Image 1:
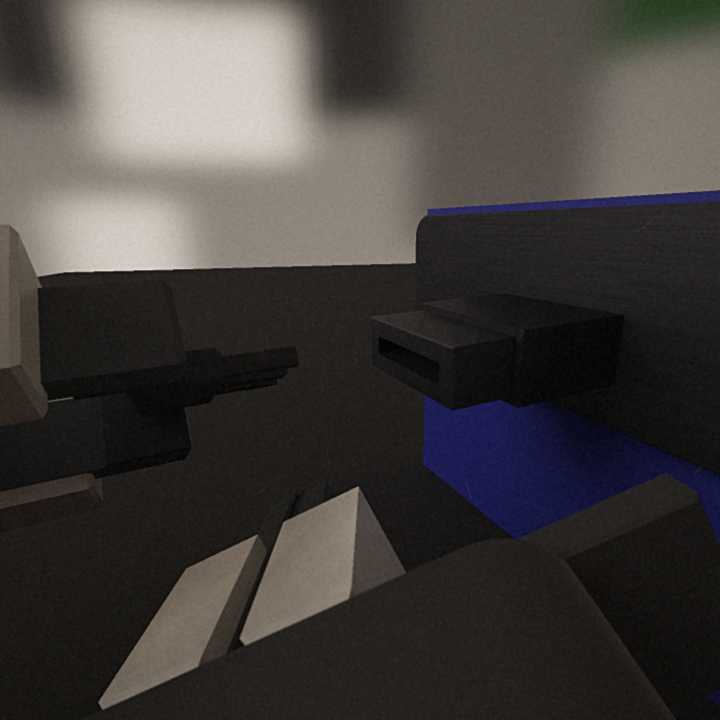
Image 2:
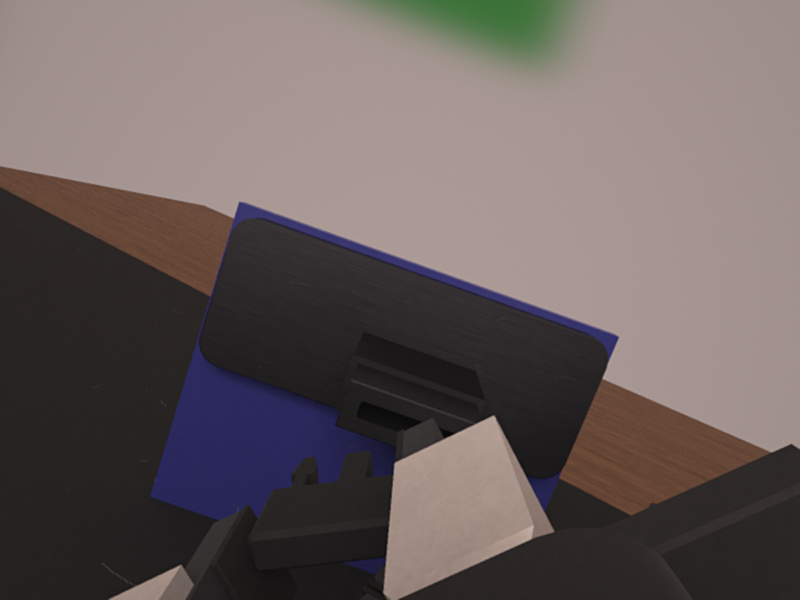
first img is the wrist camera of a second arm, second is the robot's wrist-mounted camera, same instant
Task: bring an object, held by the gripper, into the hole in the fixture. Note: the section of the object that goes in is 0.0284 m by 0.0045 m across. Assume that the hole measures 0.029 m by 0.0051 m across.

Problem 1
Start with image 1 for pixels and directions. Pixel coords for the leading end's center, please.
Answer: [284, 367]

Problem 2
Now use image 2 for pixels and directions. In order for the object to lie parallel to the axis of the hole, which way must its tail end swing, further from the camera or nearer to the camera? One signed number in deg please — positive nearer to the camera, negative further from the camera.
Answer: 0.1

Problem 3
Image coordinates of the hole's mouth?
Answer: [408, 426]

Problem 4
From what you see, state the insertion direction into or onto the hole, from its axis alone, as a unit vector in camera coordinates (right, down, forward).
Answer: [0.04, -0.16, 0.99]

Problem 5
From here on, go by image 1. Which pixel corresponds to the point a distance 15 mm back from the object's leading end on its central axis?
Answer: [221, 377]

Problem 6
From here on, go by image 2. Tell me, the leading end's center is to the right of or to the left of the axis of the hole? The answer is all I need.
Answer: left

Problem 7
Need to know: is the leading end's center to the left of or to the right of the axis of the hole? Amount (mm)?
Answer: 10.7 mm left

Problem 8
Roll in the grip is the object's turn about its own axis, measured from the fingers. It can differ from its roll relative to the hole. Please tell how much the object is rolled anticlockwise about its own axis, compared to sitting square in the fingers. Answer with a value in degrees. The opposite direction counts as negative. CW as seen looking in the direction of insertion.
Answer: -19.3

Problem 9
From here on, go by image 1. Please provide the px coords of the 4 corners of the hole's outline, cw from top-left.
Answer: [378, 335], [439, 362], [438, 384], [378, 353]

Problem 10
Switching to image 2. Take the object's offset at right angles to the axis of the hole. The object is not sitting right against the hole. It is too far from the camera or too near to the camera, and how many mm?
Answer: Too near to the camera, by 1.1 mm.

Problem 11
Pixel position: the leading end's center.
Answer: [359, 460]

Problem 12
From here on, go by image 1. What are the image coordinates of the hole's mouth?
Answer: [405, 357]

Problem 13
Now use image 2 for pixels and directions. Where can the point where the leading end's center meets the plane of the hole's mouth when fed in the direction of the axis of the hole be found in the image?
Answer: [370, 416]

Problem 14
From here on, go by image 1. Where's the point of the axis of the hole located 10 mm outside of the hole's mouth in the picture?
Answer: [369, 363]

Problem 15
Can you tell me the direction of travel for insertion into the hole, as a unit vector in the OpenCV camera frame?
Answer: [0.91, -0.14, 0.40]

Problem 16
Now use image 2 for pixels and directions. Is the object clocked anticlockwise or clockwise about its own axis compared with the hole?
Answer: anticlockwise

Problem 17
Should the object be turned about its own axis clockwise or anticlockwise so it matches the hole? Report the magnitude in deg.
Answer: 27.7° clockwise

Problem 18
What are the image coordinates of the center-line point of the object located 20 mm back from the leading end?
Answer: [349, 504]

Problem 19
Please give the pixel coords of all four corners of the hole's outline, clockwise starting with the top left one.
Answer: [361, 400], [461, 435], [454, 451], [355, 417]

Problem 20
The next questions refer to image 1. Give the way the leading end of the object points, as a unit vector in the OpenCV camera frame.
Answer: [0.90, -0.15, 0.41]

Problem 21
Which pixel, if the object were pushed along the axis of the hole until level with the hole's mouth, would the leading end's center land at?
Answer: [385, 351]

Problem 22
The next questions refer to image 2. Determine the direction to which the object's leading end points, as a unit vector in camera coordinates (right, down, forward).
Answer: [0.03, -0.16, 0.99]

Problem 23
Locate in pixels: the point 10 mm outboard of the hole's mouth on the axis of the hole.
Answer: [407, 440]
